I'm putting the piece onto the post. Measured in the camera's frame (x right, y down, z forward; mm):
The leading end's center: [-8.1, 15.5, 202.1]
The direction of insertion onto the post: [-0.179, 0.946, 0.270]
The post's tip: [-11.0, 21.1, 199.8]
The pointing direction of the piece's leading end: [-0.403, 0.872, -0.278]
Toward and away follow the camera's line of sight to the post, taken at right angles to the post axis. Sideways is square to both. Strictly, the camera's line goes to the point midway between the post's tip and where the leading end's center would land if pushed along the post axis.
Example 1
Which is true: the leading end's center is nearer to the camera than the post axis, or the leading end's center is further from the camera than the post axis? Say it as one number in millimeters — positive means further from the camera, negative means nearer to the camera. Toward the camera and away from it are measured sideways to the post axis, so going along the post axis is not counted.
4
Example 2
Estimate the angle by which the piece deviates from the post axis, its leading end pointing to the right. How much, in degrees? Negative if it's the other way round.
-15
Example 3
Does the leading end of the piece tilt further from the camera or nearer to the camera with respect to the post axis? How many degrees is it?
32° nearer
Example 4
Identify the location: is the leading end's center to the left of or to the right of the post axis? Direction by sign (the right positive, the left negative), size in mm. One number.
2
